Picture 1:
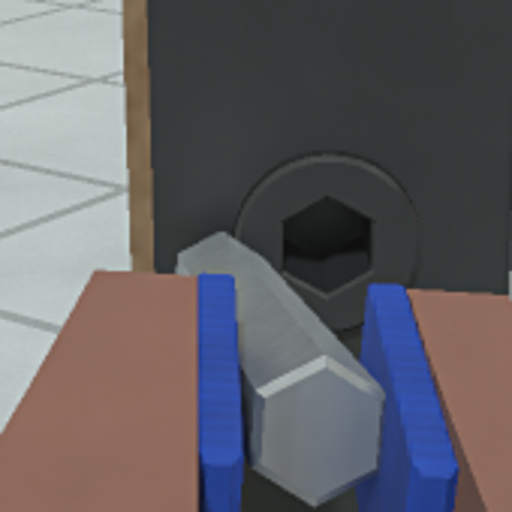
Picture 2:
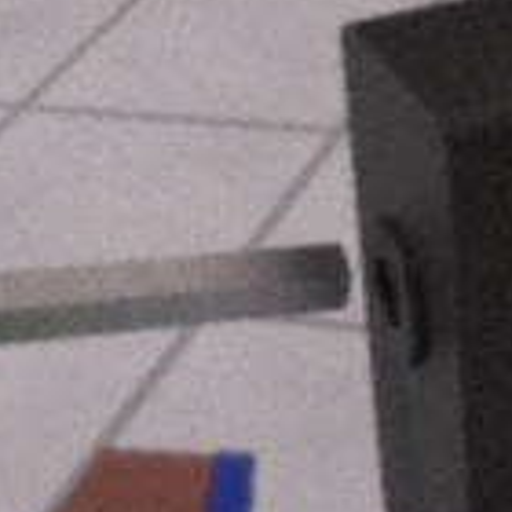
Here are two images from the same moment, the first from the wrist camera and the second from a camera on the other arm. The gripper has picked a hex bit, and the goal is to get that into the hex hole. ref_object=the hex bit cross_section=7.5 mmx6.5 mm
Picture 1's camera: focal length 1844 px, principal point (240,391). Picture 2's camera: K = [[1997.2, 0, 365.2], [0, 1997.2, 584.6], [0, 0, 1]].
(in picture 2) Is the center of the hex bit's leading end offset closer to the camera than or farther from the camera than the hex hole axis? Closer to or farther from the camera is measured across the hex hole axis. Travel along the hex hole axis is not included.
farther
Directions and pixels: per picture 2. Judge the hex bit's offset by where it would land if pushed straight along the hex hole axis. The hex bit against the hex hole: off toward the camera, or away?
away
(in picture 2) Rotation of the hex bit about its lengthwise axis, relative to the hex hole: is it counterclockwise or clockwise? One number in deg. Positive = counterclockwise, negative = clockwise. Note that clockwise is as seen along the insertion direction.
-4.7
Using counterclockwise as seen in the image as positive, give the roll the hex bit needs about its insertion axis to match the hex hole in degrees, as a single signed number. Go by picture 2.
4.7
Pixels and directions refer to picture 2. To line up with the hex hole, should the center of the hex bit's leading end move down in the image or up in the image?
down
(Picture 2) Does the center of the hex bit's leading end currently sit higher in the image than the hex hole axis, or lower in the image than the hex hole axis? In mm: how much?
3 mm higher
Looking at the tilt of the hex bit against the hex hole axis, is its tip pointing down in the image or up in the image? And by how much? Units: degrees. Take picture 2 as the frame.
7.2° down
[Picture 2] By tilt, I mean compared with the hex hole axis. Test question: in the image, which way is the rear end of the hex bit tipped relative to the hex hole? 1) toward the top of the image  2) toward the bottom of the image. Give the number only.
1
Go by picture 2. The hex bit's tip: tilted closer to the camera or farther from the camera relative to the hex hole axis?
farther
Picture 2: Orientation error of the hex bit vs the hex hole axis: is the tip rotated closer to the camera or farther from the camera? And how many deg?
10.2° farther
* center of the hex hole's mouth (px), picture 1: (327,247)
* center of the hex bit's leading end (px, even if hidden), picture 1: (218,279)
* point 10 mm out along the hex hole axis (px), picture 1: (336,291)
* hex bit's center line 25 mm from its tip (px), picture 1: (254,333)
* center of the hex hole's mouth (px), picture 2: (386,294)
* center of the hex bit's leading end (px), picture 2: (339,275)
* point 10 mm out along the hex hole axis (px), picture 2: (285,319)
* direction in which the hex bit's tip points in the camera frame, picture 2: [0.91, -0.15, 0.40]
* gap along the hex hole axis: 2 mm
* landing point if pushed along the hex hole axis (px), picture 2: (358,270)
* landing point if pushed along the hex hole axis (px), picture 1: (218,270)
